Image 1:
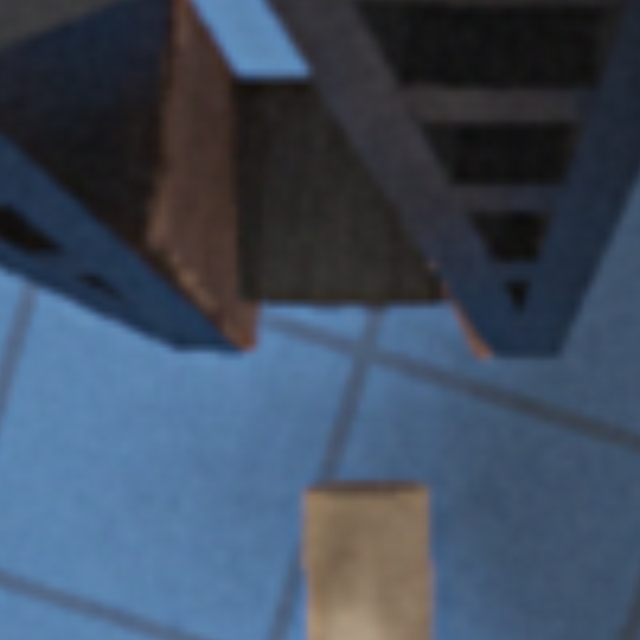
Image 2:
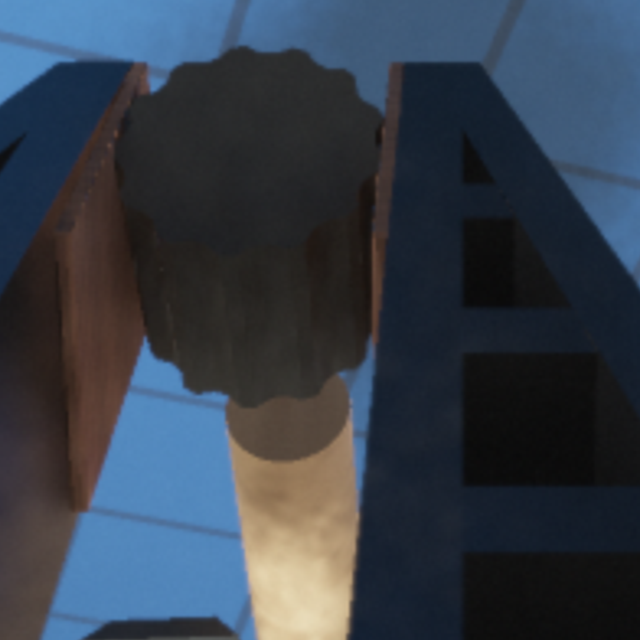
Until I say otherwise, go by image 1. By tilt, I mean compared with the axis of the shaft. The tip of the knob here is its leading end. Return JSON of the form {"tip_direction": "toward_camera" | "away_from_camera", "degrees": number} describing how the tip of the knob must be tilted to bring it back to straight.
{"tip_direction": "toward_camera", "degrees": 3}
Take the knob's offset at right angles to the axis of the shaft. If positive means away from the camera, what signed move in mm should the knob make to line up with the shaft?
+1.2 mm
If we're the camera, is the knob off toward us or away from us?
toward us
